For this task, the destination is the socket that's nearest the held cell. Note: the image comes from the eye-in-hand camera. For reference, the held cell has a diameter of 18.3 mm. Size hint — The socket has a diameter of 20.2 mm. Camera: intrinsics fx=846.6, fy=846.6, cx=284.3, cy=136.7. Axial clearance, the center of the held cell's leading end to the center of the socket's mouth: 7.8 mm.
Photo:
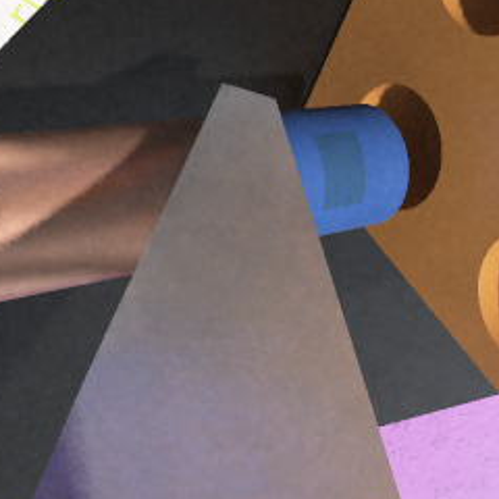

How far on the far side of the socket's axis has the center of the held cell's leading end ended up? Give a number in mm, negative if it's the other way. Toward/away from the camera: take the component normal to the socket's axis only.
-1.7
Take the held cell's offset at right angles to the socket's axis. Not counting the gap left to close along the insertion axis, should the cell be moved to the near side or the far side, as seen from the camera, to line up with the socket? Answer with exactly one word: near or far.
far
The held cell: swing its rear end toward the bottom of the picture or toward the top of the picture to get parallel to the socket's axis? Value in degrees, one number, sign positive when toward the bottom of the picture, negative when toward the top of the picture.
0
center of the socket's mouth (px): (393, 147)
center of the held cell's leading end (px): (366, 163)
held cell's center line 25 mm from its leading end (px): (229, 183)
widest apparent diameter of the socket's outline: 127 px
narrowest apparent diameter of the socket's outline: 90 px
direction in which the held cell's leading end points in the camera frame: [0.79, -0.09, 0.61]
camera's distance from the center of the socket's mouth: 13.5 cm
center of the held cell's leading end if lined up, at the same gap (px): (357, 151)
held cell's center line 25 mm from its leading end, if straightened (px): (229, 182)
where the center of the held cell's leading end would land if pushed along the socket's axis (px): (403, 159)
